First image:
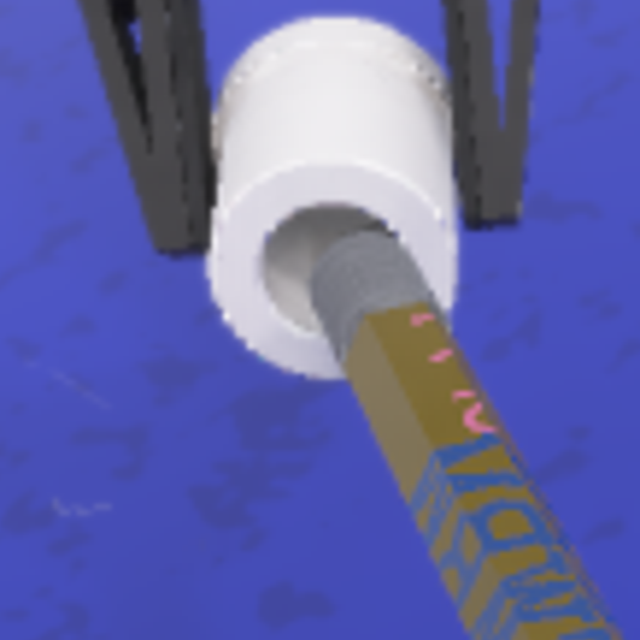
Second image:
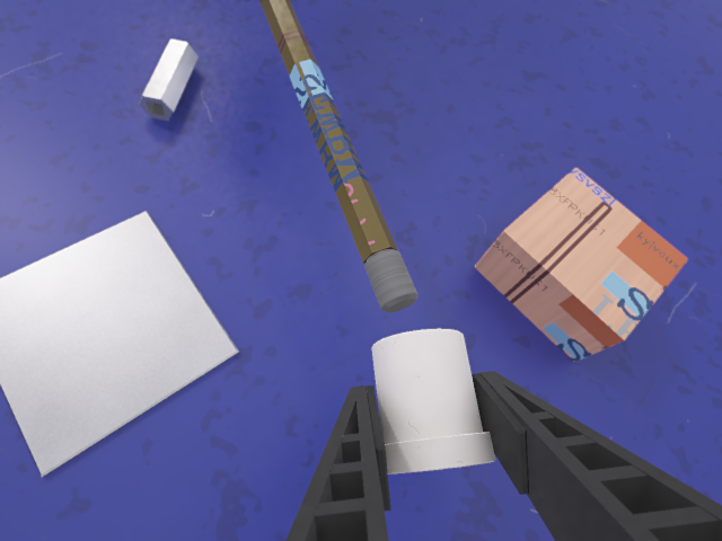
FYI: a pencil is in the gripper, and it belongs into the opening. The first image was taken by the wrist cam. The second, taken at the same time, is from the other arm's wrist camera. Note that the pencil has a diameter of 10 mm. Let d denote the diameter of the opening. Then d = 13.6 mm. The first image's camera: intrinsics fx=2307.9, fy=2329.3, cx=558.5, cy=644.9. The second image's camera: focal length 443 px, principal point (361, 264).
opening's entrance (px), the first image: (334, 273)
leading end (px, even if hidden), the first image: (361, 279)
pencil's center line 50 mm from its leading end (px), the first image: (517, 580)
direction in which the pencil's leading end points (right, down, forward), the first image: [-0.29, -0.55, 0.78]
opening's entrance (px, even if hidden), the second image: (417, 341)
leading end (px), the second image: (401, 305)
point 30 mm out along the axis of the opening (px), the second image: (400, 236)
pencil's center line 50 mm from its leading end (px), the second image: (337, 152)
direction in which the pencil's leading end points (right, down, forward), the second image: [0.34, 0.87, -0.37]
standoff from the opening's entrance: 8.6 mm
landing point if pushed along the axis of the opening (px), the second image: (406, 339)
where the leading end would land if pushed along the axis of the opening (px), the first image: (362, 234)
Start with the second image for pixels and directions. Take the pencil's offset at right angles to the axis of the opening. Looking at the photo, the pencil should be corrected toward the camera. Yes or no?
No
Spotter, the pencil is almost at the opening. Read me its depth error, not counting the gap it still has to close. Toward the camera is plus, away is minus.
+4.0 mm
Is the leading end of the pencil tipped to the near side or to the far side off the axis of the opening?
far side
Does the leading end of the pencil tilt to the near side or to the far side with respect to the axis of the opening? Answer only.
far side
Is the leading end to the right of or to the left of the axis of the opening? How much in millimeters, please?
left, 2.6 mm
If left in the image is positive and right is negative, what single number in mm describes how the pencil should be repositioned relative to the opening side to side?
-2.6 mm
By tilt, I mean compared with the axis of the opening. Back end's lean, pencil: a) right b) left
b
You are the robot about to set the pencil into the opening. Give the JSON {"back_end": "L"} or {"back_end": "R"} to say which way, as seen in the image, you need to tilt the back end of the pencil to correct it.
{"back_end": "R"}
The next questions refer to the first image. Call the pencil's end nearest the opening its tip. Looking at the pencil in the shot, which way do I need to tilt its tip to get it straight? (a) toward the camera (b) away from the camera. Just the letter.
a
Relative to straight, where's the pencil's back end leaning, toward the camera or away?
It's leaning toward the camera.
